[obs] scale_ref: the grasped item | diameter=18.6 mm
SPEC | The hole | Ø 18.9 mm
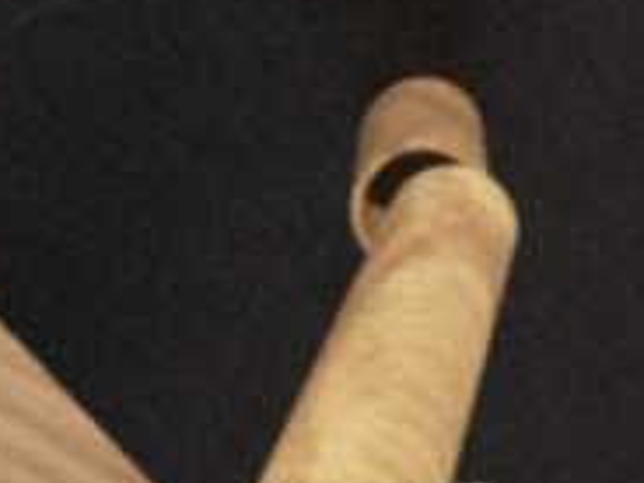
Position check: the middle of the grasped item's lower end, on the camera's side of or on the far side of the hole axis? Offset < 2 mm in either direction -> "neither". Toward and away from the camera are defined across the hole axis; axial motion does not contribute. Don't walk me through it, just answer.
camera's side
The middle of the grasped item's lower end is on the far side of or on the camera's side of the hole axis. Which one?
camera's side
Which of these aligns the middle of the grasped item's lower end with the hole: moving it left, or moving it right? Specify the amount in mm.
left, 4.3 mm
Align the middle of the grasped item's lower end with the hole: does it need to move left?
yes
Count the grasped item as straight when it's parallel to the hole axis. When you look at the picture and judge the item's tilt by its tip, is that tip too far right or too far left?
The tip is too far right.
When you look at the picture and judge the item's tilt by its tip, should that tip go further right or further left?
The tip should go further left.
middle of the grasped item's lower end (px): (450, 231)
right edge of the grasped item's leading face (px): (516, 230)
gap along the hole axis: 21.7 mm
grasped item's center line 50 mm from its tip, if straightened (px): (459, 400)
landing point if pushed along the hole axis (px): (447, 178)
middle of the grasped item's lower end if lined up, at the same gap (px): (420, 264)
